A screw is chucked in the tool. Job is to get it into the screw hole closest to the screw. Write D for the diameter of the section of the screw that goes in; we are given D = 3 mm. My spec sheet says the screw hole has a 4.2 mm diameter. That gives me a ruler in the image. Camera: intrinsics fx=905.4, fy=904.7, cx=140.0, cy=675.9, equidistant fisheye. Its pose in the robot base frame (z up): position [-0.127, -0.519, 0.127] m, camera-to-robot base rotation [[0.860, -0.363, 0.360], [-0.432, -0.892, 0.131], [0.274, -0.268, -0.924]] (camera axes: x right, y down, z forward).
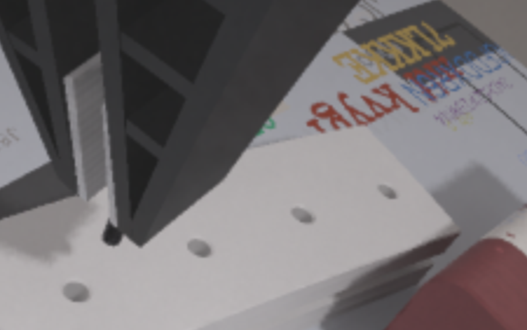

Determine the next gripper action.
Move the screw 2 mm left and 2 mm toward the camera. Then push it straight in.

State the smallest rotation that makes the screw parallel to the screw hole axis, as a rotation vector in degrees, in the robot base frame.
[0, 0, 0]

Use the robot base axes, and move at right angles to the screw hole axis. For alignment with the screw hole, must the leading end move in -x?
yes

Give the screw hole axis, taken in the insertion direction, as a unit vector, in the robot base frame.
[0.00, 0.00, -1.00]

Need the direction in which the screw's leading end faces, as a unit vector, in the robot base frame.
[0.00, 0.00, -1.00]

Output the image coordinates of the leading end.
(111, 239)

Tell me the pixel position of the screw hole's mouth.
(76, 289)

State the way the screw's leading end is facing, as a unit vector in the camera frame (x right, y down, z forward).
[-0.27, 0.27, 0.92]

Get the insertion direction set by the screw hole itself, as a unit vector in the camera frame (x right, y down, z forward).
[-0.27, 0.27, 0.92]

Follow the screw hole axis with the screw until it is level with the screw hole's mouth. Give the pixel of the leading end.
(92, 286)
